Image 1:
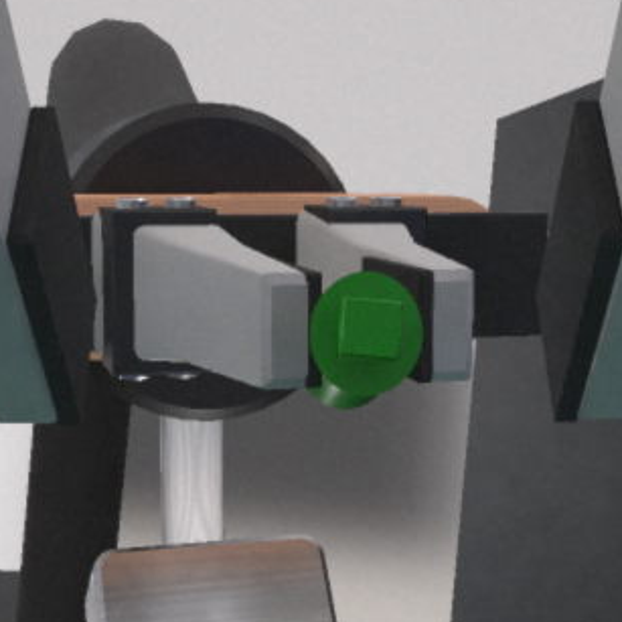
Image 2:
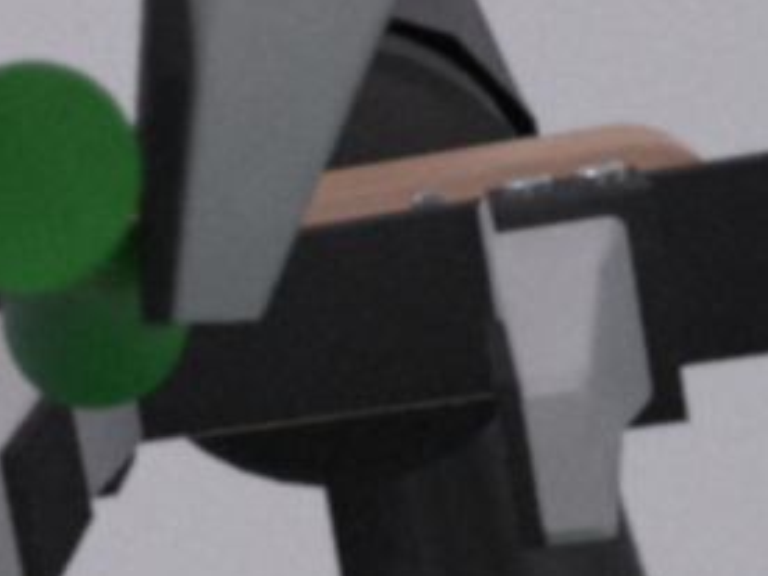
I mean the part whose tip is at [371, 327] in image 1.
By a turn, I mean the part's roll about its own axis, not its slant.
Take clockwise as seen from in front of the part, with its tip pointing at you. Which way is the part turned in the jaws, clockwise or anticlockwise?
clockwise

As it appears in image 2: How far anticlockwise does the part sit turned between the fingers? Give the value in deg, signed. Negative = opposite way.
9
